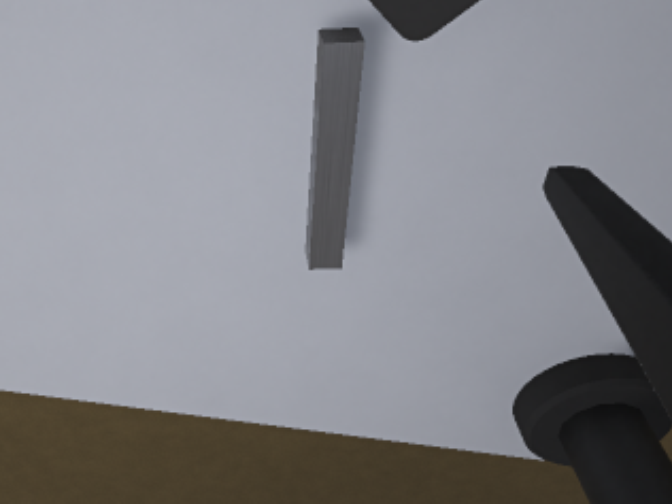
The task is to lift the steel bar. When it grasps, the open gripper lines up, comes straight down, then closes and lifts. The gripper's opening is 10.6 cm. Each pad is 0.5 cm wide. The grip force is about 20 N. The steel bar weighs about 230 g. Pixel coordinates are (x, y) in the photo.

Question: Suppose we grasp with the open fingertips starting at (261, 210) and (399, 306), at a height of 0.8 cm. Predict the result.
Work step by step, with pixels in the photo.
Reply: Way in: clear.
The fingers overlap it by 0.5 cm from their tips.
They meet a corner or a slope.
That's too steep for friction to hold.
Answer: It slips out as the fingers close.
